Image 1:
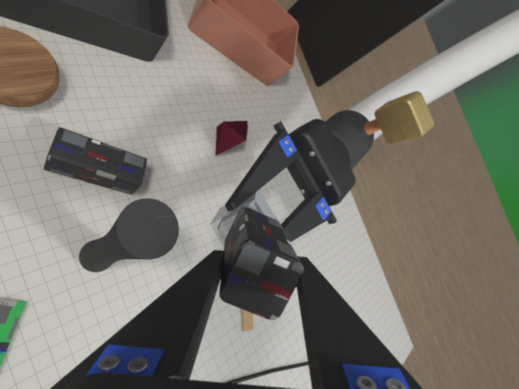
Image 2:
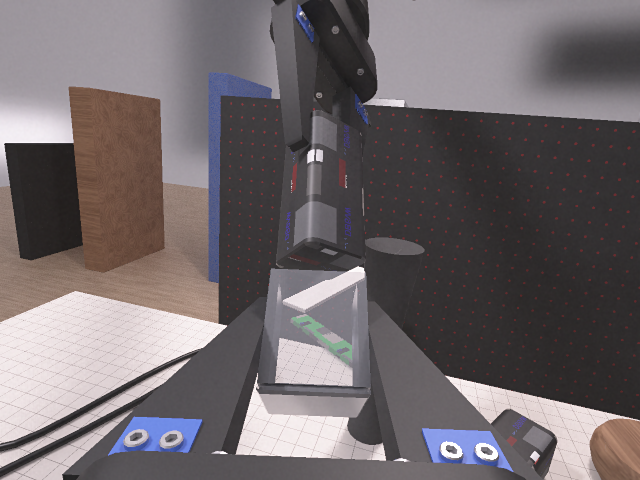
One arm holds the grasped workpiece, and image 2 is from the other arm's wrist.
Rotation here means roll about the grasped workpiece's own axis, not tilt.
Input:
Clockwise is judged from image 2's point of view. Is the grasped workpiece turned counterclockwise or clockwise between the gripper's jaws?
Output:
Counterclockwise

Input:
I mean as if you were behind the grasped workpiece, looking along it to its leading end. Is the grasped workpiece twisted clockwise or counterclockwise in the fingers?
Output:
Clockwise

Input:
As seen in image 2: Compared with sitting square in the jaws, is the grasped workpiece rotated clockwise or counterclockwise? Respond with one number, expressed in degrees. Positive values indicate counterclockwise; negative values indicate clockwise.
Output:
22

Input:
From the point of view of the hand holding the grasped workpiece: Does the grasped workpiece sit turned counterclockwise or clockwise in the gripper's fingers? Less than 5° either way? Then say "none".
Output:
Clockwise
